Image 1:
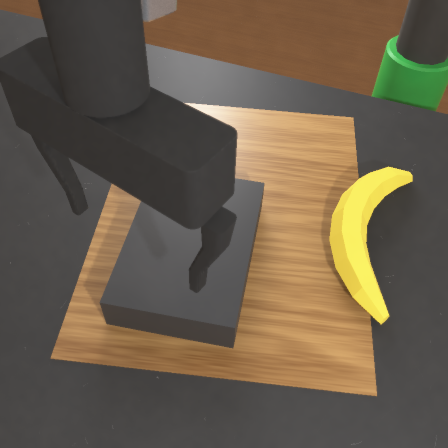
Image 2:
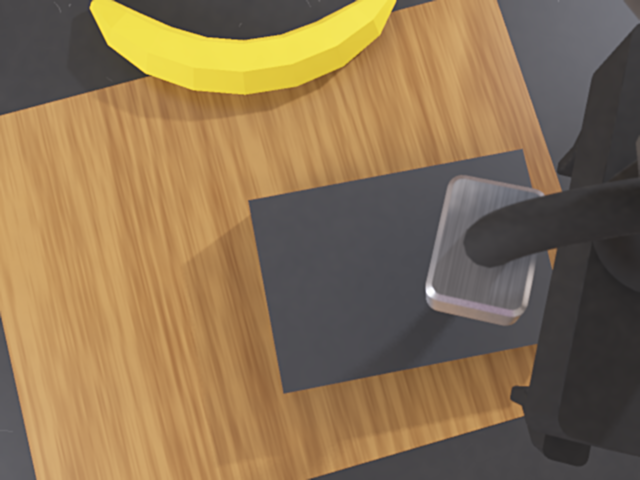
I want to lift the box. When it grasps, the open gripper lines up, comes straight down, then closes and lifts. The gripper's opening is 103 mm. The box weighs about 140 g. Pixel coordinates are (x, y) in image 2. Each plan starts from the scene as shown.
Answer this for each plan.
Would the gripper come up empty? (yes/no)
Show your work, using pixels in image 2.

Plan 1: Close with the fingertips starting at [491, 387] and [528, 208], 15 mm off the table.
Way in: a finger hits the box at [528, 196].
Answer: yes

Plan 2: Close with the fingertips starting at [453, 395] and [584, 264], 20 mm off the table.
Way in: clear.
The fingers overlap it by 14 mm from their tips.
They meet a corner or a slope.
That's too steep for friction to hold.
Answer: yes
